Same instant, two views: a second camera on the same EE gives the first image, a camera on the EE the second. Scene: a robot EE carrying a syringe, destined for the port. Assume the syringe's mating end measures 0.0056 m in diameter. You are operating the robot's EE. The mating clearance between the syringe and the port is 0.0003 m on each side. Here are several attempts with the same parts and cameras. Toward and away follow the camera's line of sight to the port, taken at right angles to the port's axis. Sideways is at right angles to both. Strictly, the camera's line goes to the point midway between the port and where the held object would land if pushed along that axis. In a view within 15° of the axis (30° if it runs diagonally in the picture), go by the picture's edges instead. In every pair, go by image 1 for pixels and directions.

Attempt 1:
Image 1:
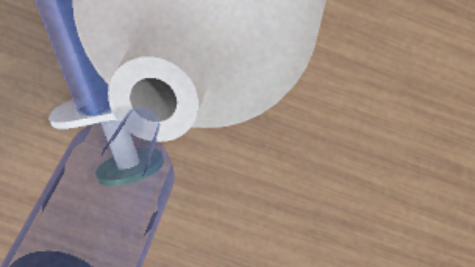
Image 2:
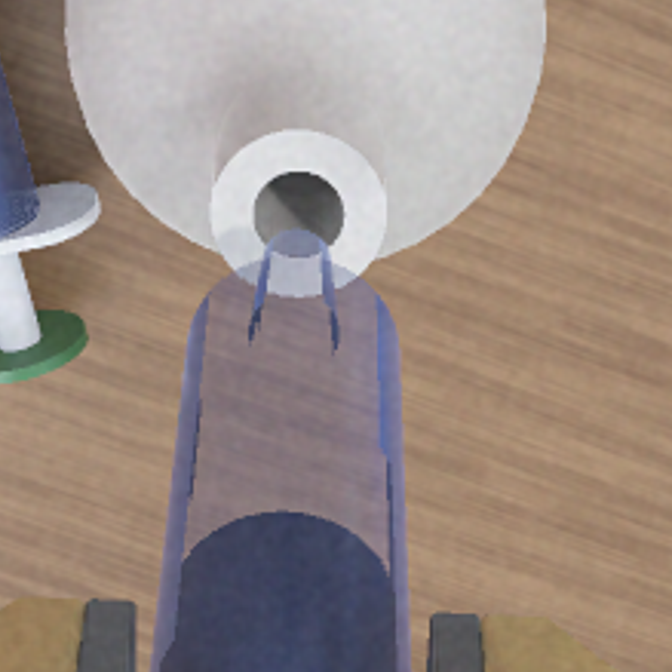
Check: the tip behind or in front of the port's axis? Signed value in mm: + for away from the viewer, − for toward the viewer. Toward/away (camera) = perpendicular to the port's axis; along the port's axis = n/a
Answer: 0.0
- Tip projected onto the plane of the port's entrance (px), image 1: (153, 100)

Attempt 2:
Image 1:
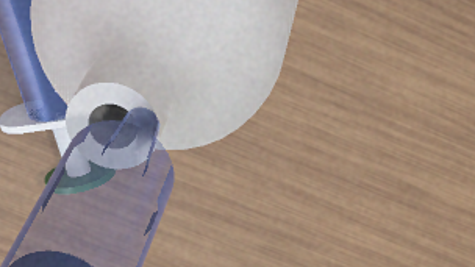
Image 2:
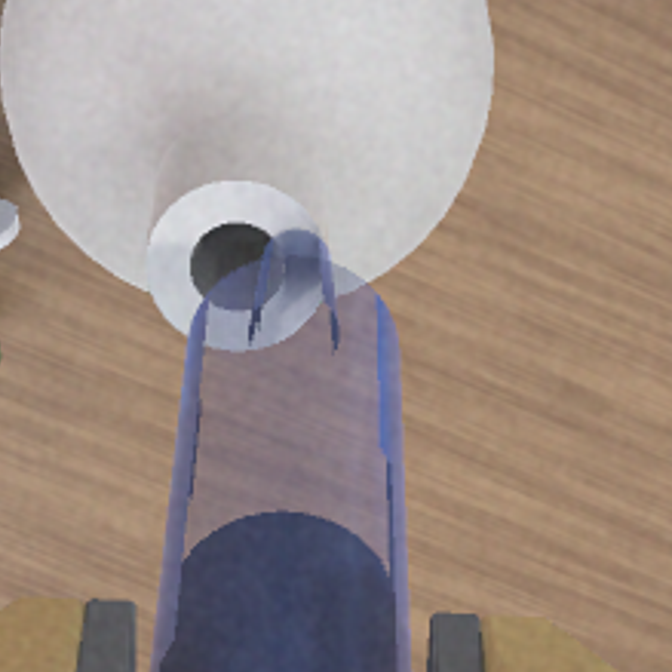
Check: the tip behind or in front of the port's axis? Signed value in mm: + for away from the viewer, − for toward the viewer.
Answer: -2.3
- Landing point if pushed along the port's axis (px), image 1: (142, 123)
